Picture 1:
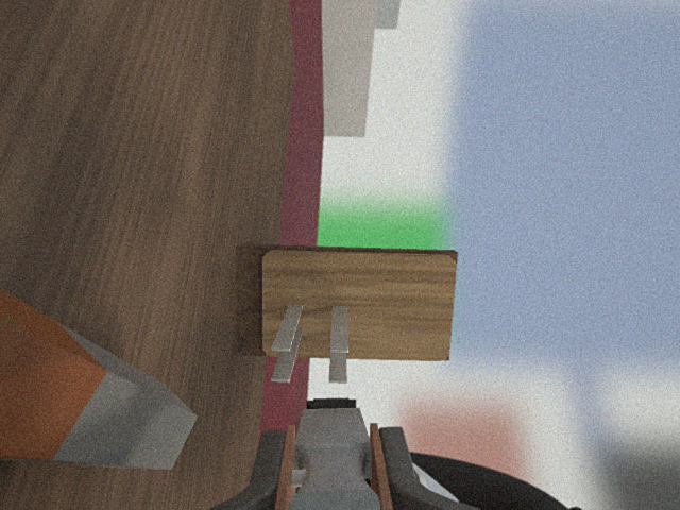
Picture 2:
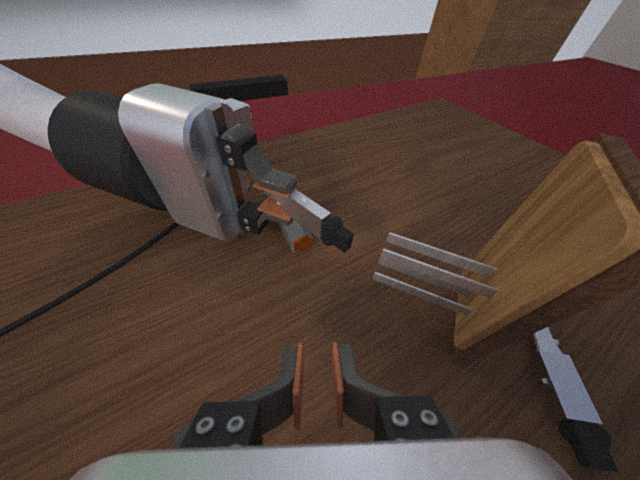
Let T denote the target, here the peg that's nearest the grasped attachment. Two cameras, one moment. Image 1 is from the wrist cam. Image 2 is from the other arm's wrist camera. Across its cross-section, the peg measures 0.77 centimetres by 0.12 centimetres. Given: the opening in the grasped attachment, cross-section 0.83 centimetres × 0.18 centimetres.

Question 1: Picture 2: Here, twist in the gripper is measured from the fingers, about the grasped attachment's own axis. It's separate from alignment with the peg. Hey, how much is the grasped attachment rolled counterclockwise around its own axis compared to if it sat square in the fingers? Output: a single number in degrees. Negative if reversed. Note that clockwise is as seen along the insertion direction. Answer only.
0
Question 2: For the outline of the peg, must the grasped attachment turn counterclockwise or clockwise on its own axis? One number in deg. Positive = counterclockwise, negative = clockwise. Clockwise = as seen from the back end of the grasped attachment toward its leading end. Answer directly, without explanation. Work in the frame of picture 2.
-2
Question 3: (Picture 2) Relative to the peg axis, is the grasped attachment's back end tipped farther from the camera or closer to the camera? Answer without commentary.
Farther
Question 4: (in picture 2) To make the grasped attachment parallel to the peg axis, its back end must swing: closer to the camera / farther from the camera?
Closer
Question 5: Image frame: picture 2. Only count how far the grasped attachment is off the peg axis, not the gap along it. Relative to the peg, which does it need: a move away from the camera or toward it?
toward
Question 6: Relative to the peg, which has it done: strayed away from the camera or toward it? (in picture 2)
away
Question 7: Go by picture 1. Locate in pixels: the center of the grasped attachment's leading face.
(331, 407)
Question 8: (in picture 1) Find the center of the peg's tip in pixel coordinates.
(337, 382)
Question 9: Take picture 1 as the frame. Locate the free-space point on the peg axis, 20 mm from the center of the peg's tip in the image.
(337, 409)
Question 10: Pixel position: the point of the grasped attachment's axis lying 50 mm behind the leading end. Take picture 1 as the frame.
(333, 455)
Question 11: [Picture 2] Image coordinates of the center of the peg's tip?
(381, 253)
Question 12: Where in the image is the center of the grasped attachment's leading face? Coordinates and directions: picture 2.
(349, 243)
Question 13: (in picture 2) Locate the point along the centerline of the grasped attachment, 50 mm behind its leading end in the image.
(291, 202)
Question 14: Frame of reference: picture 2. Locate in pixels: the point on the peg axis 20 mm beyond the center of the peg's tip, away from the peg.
(348, 241)
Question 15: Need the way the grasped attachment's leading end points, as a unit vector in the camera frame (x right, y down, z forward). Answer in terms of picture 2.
[0.74, 0.55, -0.39]
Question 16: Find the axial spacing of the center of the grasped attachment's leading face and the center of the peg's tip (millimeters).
19.3 mm
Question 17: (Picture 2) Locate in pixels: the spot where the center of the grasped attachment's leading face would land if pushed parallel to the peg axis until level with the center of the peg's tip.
(380, 255)
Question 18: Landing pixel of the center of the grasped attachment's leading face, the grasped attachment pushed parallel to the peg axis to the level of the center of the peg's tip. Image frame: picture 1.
(332, 381)
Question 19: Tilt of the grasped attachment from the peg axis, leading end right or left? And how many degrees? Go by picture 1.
Left, 1°
